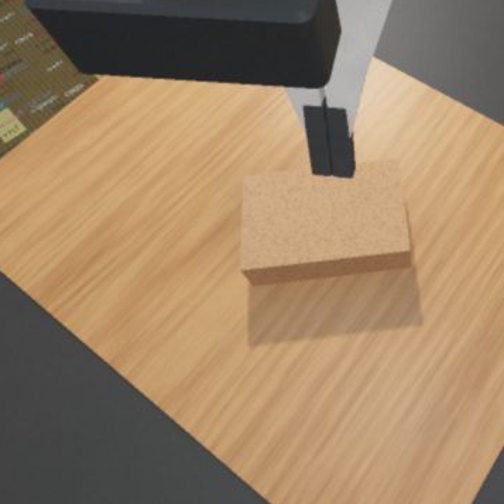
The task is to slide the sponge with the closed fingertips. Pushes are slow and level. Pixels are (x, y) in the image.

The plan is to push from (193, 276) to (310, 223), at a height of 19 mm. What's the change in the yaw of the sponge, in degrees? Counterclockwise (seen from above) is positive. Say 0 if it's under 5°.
0
